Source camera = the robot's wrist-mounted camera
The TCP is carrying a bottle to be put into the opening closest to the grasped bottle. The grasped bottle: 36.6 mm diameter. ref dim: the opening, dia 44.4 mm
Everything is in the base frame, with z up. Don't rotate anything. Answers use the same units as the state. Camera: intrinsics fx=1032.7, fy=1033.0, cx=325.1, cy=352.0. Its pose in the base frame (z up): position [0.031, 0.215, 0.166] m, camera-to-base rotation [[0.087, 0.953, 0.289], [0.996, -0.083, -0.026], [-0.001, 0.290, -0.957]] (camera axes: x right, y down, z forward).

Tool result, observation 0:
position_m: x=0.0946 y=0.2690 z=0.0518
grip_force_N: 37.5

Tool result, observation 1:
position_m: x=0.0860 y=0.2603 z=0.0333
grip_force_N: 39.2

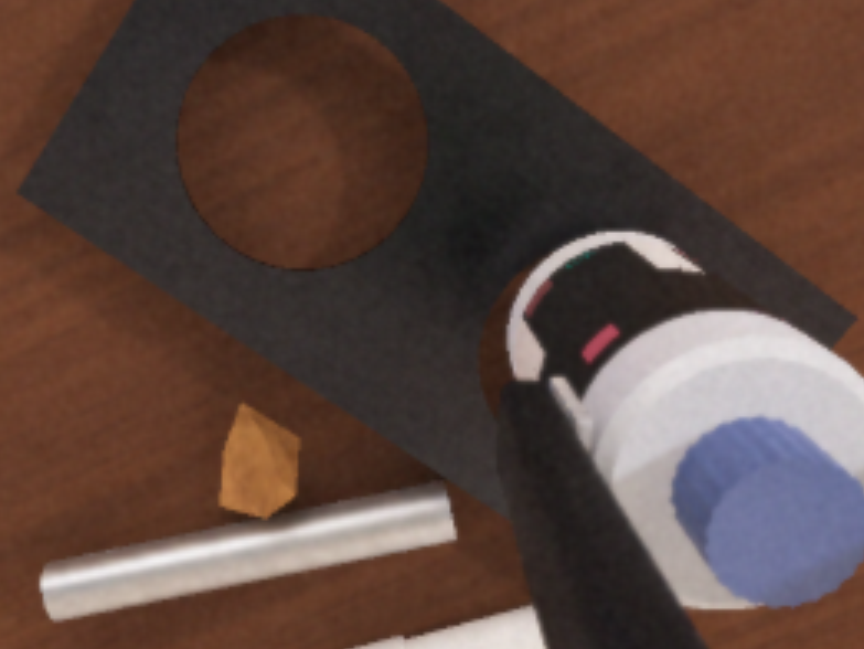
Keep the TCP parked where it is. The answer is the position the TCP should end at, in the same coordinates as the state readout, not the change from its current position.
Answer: x=0.0860 y=0.2603 z=0.0333

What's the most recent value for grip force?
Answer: 39.2 N

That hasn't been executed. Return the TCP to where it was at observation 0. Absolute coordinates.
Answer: x=0.0946 y=0.2690 z=0.0518

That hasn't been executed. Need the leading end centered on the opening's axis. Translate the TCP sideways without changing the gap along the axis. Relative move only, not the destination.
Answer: x=0.0070 y=-0.0005 z=0.0000
